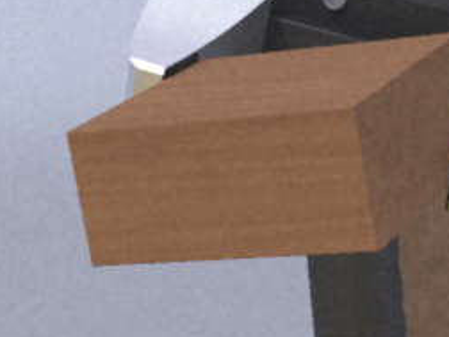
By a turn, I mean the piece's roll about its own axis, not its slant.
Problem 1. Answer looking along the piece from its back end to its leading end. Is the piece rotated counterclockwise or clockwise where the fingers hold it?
clockwise
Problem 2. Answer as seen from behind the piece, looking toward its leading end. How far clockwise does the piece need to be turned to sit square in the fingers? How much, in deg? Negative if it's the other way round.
-21
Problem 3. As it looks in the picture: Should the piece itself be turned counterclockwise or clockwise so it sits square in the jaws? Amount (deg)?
21° clockwise
